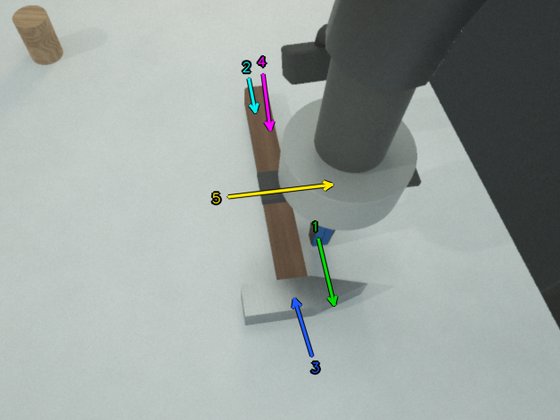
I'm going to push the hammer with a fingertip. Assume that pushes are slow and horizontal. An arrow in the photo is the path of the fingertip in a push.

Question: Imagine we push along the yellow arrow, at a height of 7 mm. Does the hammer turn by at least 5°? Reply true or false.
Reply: true
